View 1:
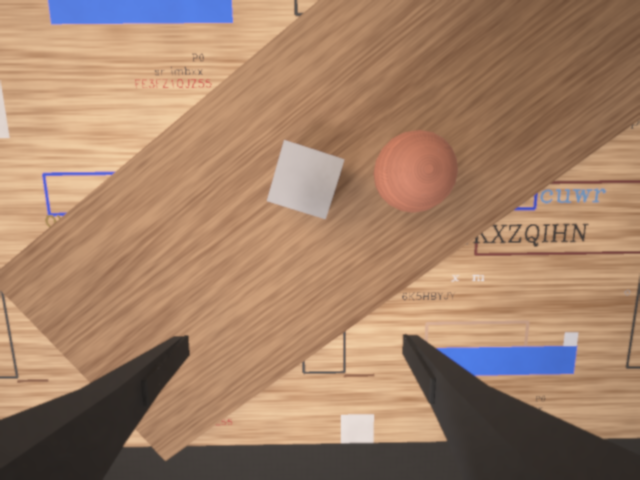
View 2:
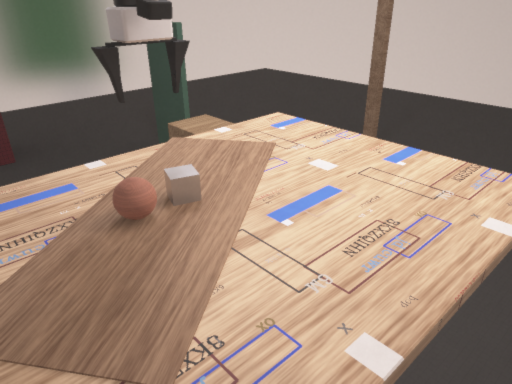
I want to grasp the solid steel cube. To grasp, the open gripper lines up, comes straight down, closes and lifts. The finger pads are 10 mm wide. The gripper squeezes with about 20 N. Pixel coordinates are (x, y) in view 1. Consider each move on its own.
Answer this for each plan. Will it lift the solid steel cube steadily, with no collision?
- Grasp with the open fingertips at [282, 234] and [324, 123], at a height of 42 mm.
Yes
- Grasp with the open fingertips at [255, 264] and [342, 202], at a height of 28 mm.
No
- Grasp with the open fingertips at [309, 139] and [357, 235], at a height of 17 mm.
No
